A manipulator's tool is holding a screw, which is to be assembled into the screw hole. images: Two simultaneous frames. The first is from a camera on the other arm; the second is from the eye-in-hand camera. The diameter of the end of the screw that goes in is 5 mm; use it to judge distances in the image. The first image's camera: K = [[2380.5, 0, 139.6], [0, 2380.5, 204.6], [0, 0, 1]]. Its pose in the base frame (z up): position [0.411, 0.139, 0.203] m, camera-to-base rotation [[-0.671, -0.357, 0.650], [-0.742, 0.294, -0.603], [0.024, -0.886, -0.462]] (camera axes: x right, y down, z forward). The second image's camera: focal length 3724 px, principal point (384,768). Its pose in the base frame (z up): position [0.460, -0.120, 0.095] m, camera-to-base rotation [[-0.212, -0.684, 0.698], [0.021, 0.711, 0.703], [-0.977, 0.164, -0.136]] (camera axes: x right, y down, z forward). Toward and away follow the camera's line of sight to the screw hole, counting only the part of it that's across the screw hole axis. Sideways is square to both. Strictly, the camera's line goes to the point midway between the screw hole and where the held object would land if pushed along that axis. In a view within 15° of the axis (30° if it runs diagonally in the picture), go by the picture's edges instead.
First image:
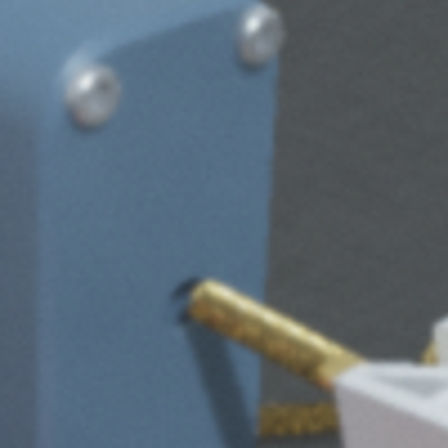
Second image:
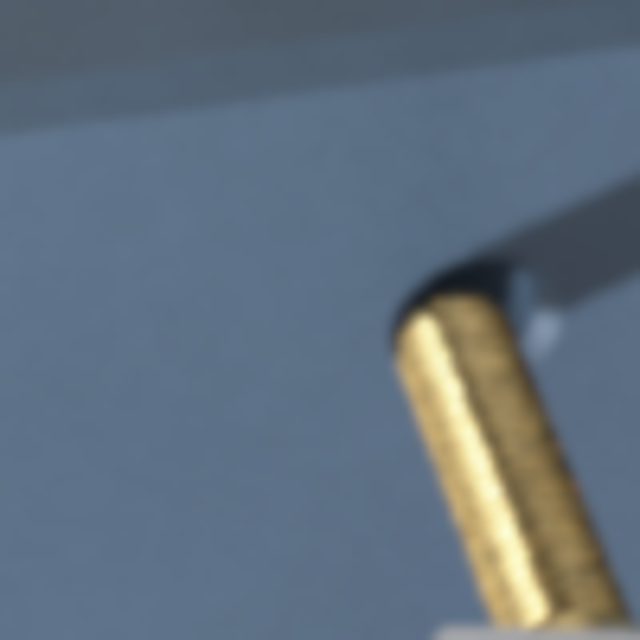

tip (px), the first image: (204,301)
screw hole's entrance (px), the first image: (187,306)
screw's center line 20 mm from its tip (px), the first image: (335,370)
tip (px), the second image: (454,343)
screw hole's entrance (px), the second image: (476,325)
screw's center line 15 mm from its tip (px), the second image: (544,574)
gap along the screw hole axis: 1.9 mm
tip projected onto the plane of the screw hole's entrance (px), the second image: (444,315)
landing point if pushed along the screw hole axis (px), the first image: (192,294)
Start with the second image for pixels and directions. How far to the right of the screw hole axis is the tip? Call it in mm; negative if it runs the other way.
-1.1
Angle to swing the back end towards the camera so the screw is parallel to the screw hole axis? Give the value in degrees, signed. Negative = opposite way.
-1
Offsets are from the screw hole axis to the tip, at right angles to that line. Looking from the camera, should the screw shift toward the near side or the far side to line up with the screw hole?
Far side
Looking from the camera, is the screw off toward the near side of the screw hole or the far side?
Near side
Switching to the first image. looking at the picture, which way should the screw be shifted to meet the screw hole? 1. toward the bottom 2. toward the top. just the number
1
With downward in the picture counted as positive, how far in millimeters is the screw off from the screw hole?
-1.5 mm
